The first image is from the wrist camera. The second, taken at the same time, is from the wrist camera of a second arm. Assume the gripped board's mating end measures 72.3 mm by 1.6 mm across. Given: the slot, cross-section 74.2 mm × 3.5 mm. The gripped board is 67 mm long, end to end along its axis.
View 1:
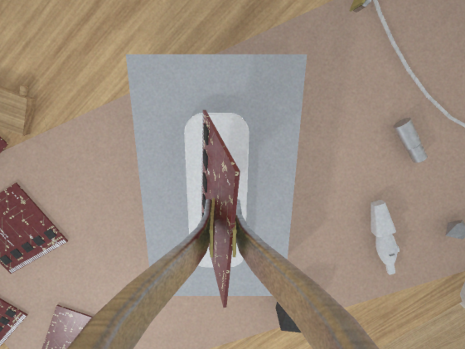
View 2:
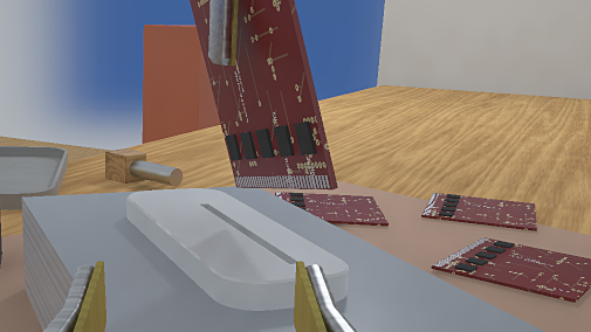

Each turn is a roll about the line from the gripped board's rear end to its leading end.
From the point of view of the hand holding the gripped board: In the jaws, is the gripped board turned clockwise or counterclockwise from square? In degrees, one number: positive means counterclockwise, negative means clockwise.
-3.2
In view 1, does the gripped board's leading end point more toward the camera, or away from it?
Away
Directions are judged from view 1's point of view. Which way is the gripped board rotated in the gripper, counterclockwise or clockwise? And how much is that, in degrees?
Clockwise, 3.2°
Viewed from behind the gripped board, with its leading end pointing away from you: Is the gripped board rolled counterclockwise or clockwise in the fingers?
Clockwise
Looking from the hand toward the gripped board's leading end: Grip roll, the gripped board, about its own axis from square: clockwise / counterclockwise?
Clockwise
